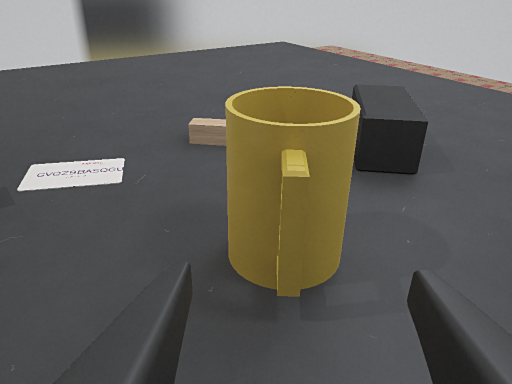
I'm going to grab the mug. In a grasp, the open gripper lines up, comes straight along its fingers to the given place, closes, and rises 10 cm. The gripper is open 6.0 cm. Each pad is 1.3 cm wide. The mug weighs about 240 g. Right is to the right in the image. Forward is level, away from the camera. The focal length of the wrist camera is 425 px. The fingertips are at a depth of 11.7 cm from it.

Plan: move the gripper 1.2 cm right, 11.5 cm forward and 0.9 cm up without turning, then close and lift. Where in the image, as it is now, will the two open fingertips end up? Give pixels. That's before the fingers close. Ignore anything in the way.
(244, 116) and (363, 119)

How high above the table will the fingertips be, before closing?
10.6 cm

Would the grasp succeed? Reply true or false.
false
